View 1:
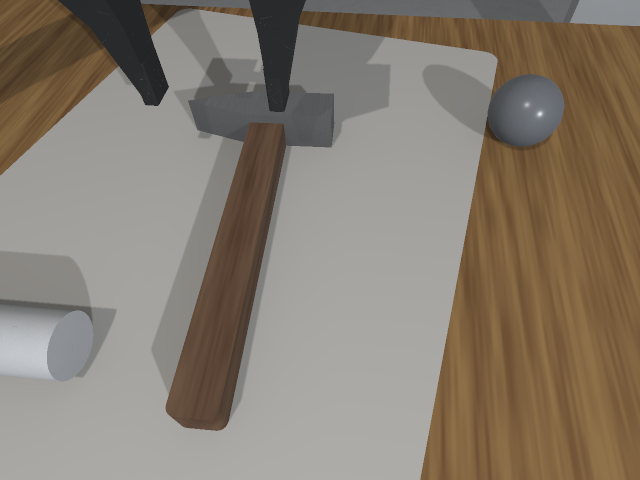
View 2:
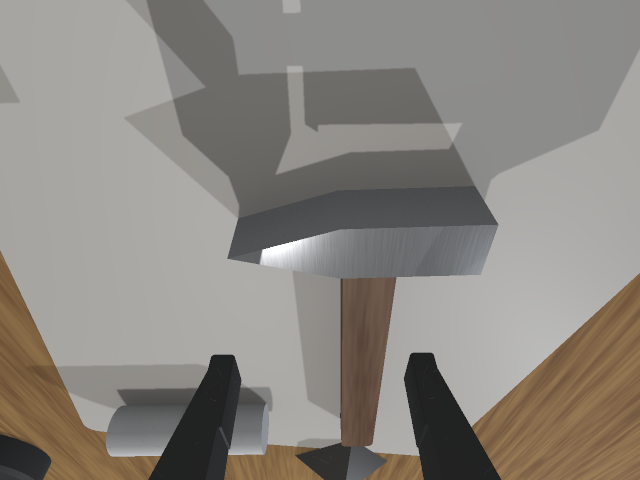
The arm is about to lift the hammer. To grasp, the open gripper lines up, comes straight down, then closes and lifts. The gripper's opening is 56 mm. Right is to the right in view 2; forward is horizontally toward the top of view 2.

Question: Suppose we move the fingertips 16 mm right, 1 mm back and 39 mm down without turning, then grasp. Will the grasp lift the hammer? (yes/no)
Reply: yes

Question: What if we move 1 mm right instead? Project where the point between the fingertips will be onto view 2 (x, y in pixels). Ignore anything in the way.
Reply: (324, 366)

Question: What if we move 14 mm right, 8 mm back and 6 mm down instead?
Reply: (361, 363)
